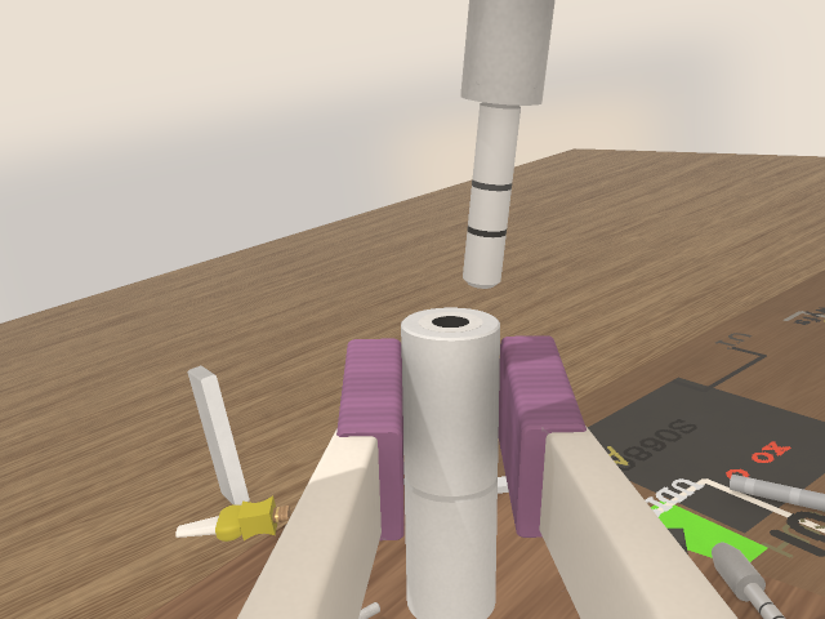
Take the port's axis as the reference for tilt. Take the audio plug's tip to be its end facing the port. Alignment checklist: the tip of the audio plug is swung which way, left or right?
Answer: left
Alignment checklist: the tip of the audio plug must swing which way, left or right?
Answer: right
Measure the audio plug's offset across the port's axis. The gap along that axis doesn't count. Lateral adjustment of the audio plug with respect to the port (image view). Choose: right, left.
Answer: Left
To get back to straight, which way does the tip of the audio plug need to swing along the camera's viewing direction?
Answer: Toward the camera
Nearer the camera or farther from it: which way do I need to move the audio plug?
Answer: Farther from it.
